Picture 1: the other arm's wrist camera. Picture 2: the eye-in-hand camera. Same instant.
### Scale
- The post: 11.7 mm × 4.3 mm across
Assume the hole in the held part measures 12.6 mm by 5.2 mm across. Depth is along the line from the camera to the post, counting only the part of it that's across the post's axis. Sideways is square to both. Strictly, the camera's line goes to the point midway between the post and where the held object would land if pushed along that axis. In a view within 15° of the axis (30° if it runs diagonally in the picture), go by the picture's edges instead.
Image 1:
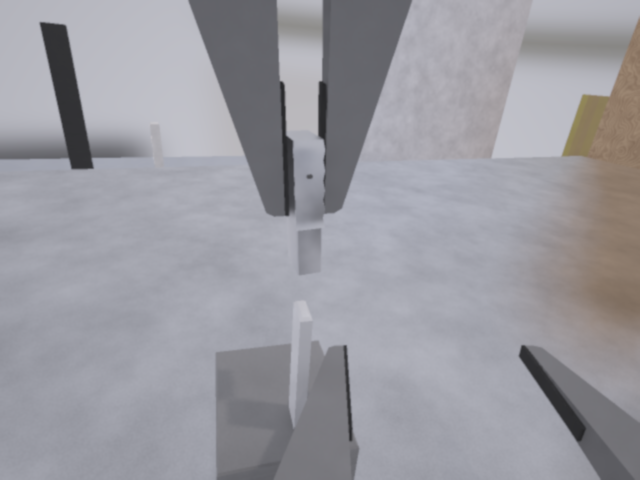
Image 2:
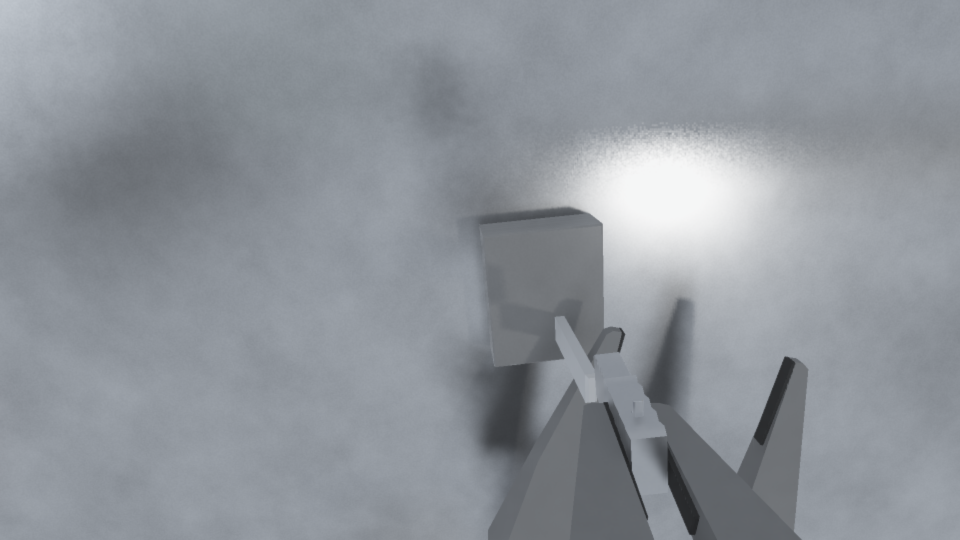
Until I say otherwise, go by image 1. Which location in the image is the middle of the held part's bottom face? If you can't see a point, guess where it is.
[304, 263]
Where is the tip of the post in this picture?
[303, 308]
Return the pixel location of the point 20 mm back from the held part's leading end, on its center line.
[303, 210]
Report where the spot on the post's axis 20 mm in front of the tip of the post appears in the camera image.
[306, 256]
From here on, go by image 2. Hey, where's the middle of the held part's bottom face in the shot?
[607, 374]
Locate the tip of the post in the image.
[591, 389]
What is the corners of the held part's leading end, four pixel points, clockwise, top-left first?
[593, 354], [619, 351], [621, 393], [596, 396]
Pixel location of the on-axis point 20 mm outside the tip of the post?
[609, 423]
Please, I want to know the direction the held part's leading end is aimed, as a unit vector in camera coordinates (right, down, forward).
[0.00, -0.32, 0.95]
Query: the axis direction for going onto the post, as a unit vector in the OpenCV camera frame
[-0.07, -0.32, 0.95]
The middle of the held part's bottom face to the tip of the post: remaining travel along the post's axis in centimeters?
1.07 cm
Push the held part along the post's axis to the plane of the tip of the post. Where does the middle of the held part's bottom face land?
[598, 358]
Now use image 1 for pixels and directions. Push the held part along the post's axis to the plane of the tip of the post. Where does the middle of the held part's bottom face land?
[302, 289]
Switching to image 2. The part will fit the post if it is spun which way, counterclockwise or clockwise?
clockwise
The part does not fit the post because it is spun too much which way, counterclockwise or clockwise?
counterclockwise
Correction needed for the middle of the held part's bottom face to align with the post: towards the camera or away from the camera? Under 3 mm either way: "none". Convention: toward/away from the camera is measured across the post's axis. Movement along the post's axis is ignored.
away
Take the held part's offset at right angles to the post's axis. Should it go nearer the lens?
No
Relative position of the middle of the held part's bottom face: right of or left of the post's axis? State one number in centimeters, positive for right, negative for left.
0.73
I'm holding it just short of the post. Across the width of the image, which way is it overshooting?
To the right.
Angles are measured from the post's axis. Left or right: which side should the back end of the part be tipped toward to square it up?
Right
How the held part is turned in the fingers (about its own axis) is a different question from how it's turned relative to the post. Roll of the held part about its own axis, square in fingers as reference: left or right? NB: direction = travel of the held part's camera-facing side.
left
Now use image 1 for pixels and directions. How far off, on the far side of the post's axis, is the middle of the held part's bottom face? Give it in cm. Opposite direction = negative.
1.24
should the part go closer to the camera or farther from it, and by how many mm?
closer to the camera, 12.4 mm
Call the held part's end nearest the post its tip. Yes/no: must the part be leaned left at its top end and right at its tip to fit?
no
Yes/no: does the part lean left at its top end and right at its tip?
yes
